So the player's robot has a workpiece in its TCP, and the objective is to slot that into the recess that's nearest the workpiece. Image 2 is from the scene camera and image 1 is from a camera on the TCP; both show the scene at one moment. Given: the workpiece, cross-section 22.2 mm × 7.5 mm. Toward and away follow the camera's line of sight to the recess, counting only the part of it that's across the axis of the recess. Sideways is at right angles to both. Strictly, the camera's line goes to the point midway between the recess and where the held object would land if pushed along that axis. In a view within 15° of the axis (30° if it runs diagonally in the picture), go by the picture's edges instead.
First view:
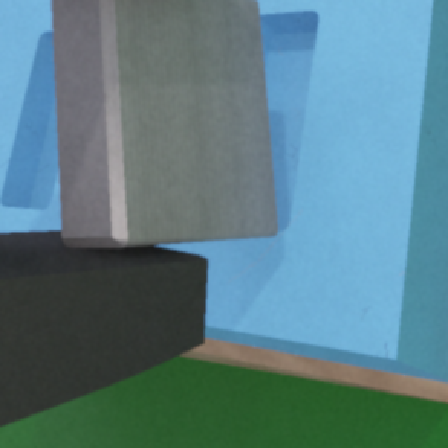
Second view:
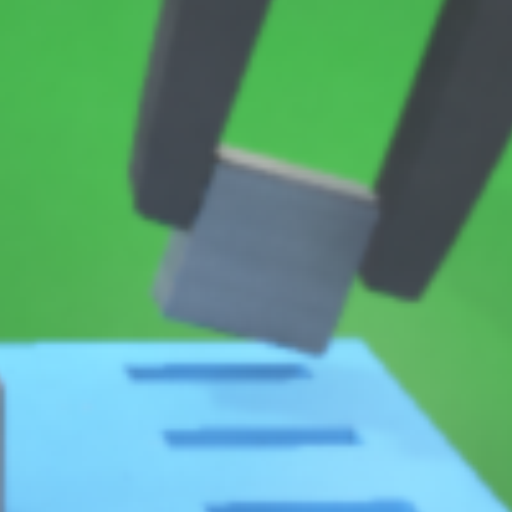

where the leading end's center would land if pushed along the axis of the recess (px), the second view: (234, 371)
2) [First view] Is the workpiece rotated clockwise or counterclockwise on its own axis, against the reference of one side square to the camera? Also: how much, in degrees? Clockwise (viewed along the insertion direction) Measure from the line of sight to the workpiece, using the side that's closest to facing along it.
counterclockwise, 9°
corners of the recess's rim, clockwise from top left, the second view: (122, 365), (303, 363), (316, 379), (132, 382)
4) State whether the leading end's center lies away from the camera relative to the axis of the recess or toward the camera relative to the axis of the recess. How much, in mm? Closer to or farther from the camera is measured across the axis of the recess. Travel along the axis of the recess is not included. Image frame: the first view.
toward, 1.4 mm
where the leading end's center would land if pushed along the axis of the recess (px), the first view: (267, 136)
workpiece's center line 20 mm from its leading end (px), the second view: (291, 179)
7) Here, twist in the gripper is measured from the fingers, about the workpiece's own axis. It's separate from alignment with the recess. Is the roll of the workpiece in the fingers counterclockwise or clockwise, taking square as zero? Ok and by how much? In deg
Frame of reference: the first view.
counterclockwise, 9°
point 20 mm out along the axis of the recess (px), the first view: (155, 40)
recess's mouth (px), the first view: (266, 117)
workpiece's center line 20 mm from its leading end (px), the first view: (89, 109)
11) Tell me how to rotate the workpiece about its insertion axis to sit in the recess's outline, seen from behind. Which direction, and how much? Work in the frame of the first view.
Clockwise, 5 degrees
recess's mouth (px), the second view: (219, 372)
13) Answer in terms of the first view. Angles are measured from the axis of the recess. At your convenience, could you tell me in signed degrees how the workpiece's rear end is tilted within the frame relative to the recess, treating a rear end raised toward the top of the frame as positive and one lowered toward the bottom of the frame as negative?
-18°
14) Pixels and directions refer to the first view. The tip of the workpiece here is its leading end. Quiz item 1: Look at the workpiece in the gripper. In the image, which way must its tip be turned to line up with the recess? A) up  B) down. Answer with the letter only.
B
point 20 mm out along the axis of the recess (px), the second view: (224, 211)
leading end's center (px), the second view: (236, 329)
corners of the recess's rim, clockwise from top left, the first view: (247, 15), (320, 9), (288, 233), (212, 225)
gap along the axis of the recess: 5.3 mm
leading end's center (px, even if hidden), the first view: (241, 119)
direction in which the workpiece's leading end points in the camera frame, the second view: [-0.33, 0.85, 0.41]
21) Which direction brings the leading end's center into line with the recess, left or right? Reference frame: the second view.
left
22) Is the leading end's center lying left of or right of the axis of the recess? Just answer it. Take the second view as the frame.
right
